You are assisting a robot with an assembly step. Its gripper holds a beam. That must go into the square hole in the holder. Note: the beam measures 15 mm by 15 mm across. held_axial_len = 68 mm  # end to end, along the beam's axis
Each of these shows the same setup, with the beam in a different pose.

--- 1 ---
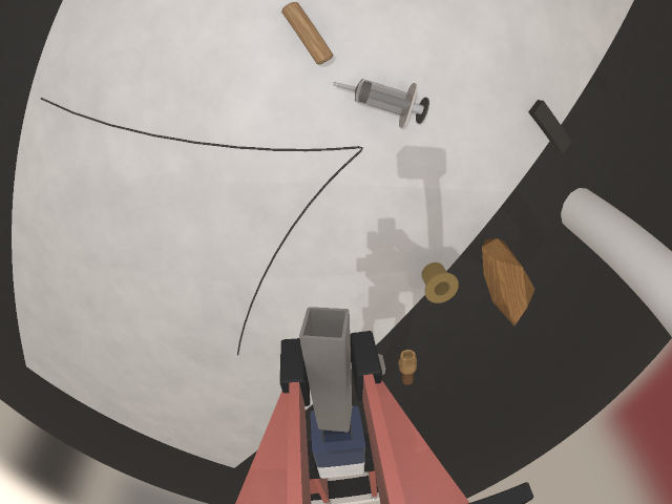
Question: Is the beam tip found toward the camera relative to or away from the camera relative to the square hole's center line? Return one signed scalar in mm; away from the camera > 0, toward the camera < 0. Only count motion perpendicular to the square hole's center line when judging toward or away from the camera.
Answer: 0

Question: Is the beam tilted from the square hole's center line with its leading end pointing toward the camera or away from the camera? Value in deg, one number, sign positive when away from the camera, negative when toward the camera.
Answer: 3
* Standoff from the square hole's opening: 12 mm

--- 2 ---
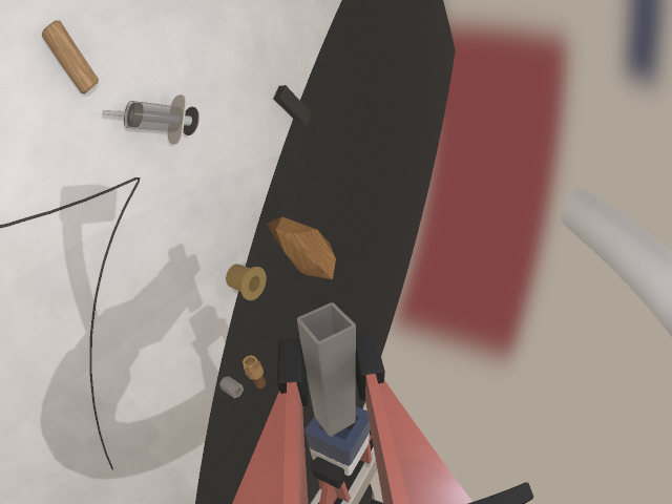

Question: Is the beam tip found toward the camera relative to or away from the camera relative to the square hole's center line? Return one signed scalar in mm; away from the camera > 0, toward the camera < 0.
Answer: -3

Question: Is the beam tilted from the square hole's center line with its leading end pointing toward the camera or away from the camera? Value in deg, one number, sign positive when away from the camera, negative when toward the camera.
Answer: 1
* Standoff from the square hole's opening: 10 mm
